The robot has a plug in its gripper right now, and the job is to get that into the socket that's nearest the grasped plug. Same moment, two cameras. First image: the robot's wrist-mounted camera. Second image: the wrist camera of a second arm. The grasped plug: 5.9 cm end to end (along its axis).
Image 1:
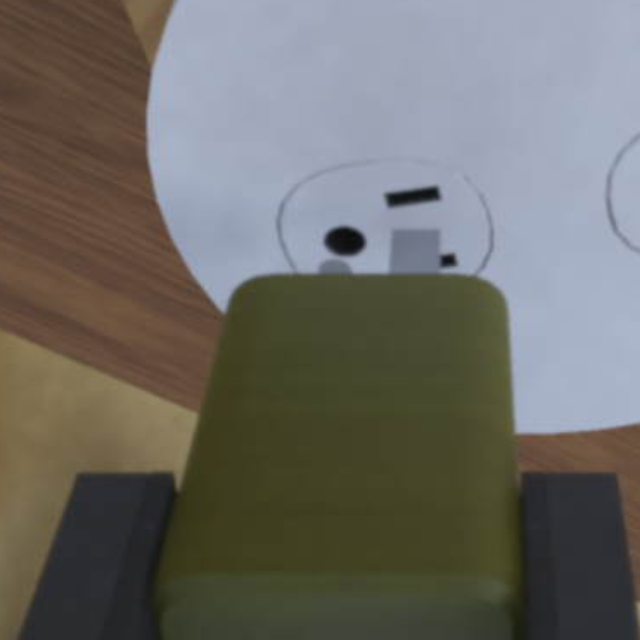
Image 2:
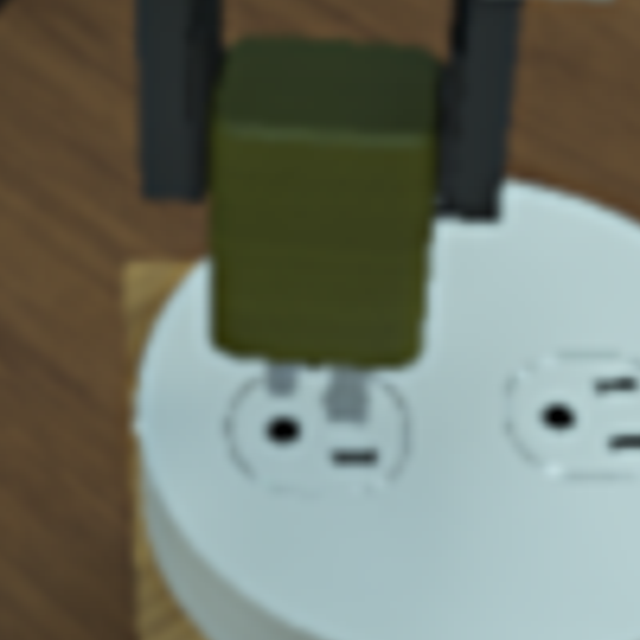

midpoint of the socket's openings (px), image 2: (319, 428)
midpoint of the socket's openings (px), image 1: (385, 236)
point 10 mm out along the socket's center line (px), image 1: (383, 286)
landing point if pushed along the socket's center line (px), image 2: (315, 424)
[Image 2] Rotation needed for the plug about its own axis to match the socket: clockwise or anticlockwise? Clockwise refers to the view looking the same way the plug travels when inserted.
anticlockwise
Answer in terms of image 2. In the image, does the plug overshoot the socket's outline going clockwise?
Yes.
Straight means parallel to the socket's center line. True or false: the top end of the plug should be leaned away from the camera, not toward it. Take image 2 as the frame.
False
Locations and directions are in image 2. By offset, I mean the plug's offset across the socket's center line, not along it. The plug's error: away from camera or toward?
Away from the camera.
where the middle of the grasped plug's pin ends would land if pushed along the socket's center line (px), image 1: (381, 231)
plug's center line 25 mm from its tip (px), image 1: (366, 404)
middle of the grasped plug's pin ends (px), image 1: (379, 270)
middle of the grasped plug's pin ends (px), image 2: (317, 392)
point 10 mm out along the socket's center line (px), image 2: (321, 388)
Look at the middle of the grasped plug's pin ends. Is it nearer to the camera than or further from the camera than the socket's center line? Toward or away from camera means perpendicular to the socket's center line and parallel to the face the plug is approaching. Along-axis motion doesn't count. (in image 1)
nearer
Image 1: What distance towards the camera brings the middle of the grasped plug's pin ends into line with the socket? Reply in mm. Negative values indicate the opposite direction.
-0.9
